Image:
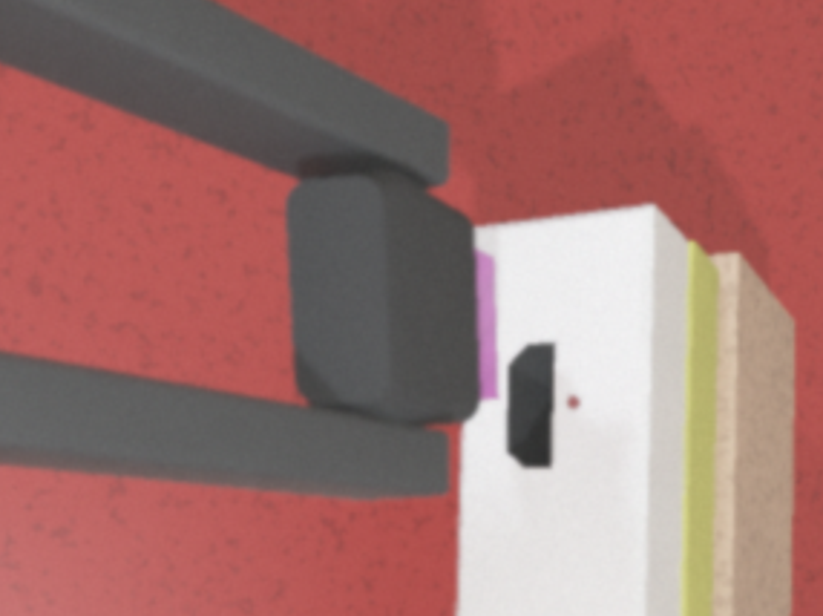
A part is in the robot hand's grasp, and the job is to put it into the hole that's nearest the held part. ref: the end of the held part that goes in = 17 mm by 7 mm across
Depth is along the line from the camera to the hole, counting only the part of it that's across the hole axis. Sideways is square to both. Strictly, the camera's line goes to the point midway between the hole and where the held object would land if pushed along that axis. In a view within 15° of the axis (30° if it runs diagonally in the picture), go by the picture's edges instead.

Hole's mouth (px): x=530, y=405
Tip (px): x=470, y=330
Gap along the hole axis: 17.3 mm
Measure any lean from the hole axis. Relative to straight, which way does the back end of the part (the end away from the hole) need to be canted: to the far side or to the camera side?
Far side
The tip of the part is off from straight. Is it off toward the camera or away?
away
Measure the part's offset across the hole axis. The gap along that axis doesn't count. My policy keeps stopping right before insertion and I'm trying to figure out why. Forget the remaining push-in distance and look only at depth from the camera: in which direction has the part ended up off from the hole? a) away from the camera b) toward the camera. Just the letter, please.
a
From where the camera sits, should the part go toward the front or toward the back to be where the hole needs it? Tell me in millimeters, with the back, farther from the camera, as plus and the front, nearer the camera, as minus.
-2.8 mm
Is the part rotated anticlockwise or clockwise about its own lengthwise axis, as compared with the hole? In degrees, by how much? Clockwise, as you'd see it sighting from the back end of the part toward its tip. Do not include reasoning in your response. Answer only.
0°
